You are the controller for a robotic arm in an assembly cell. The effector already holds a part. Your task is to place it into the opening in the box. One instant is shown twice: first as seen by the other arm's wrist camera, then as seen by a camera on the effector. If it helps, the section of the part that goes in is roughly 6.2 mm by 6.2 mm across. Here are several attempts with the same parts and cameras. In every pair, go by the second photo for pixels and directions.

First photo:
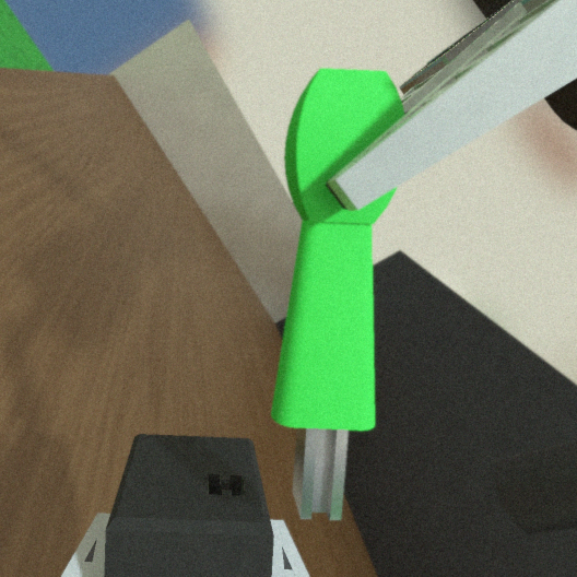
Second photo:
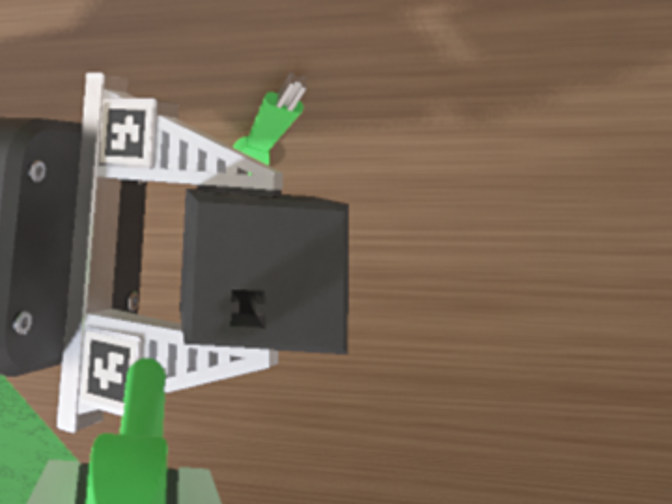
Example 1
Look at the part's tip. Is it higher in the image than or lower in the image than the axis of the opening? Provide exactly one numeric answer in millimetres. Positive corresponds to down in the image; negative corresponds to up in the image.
11.7
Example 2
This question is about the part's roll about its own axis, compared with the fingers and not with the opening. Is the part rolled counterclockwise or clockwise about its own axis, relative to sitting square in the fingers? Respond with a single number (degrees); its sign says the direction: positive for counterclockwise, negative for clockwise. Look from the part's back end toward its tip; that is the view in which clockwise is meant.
0.0
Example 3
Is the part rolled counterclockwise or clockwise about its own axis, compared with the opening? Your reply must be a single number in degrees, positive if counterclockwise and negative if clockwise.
-0.1
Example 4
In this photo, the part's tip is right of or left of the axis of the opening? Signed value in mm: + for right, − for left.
-19.8
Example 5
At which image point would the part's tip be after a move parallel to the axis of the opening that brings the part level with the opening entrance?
(149, 371)
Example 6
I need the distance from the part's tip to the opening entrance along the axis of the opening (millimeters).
8.6 mm

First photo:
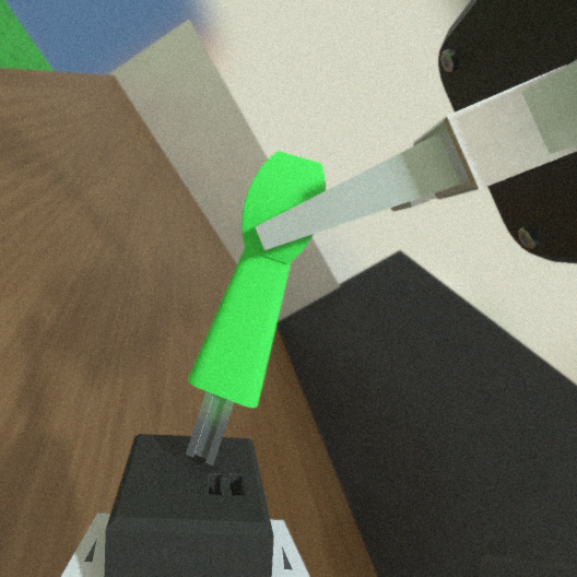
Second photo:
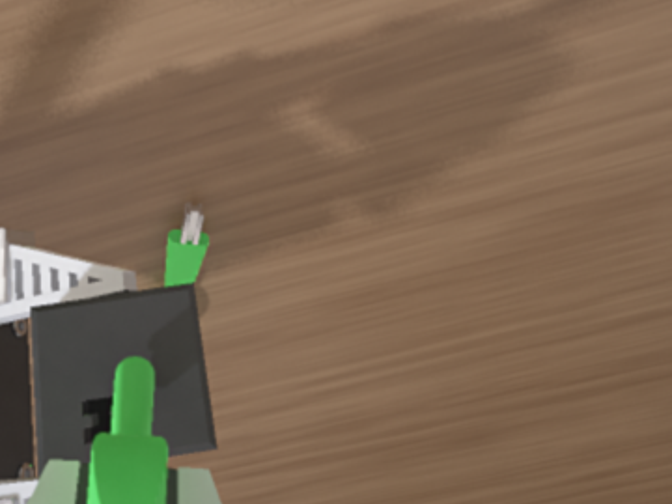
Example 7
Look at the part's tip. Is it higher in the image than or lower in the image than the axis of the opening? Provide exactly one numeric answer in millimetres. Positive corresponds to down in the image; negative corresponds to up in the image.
-5.9
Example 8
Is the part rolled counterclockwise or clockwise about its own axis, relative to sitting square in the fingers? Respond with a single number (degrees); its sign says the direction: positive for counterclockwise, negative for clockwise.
0.0
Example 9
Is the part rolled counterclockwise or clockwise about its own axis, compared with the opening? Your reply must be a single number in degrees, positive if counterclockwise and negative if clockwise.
-11.2
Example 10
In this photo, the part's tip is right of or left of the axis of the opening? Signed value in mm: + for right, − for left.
6.1
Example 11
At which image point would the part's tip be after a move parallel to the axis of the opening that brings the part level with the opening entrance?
(135, 383)
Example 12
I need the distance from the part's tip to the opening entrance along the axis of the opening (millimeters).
2.4 mm
